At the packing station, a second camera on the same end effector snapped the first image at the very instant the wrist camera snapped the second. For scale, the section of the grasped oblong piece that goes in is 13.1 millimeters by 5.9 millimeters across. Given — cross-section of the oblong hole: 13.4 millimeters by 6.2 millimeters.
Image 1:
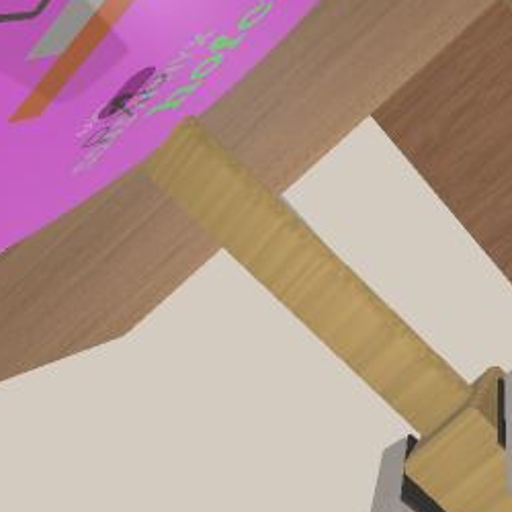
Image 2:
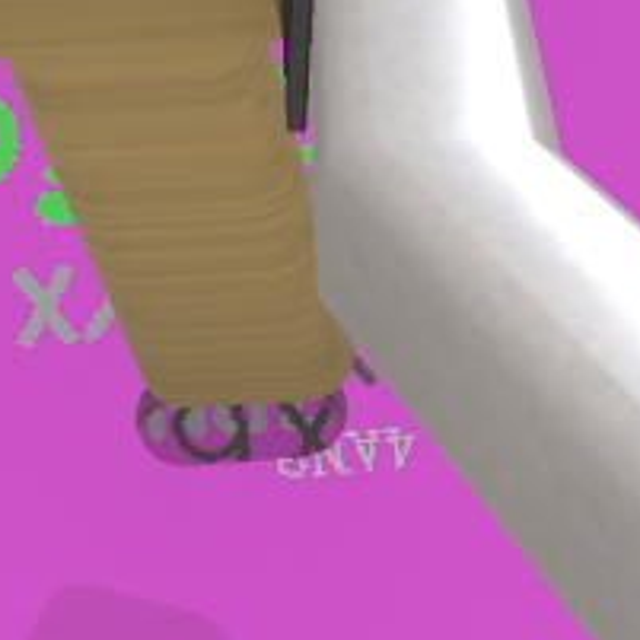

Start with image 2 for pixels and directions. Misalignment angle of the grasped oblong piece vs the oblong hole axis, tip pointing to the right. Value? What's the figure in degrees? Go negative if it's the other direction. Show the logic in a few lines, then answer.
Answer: Tip at [246, 357]
30 mm back along its center line: [179, 163]
If it were straight, that would be at [265, 156]
The difference has a component of 85.4 px to the left
At about 18.91 px/mm, that's 85.4 / 18.91 = 4.5 mm
Its rear end leans asin(4.5 / 30) = 9° that way, so its tip points to the right
Answer: 9
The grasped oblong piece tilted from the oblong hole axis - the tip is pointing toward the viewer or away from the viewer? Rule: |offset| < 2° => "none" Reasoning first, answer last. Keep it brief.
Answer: Tip at [246, 357]
30 mm back along its center line: [179, 163]
If it were straight, that would be at [265, 156]
The difference has a component of 12.8 px toward the viewer
At about 17.46 px/mm, that's 12.8 / 17.46 = 0.7 mm
Its rear end leans asin(0.7 / 30) = 1° that way, so its tip points away from the viewer
Answer: none
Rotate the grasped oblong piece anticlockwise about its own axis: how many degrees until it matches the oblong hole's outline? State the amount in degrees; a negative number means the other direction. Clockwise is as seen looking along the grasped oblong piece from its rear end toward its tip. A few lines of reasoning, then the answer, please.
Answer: Across its tip, its midline runs from [141, 363] to [352, 352]
Matched to the oblong hole, that would run from [141, 372] to [352, 343]
So it's rolled about 5° clockwise
Answer: 5
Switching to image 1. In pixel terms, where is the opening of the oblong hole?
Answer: [126, 93]
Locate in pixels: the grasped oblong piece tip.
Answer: [169, 145]
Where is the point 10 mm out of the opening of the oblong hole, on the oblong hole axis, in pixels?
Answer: [170, 146]
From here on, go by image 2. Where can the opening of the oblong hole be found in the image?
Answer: [241, 413]
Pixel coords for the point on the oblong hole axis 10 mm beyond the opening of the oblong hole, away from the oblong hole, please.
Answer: [247, 357]
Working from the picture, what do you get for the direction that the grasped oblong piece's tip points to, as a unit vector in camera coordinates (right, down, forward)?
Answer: [0.14, 0.50, 0.85]
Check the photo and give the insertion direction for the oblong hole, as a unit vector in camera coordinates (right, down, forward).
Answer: [-0.01, 0.52, 0.86]
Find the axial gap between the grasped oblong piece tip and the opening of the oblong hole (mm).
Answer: 9.7 mm
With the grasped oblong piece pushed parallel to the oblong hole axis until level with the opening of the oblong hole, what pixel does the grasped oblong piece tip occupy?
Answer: [241, 412]
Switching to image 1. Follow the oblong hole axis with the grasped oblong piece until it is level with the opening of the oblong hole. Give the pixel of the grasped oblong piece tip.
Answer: [127, 93]
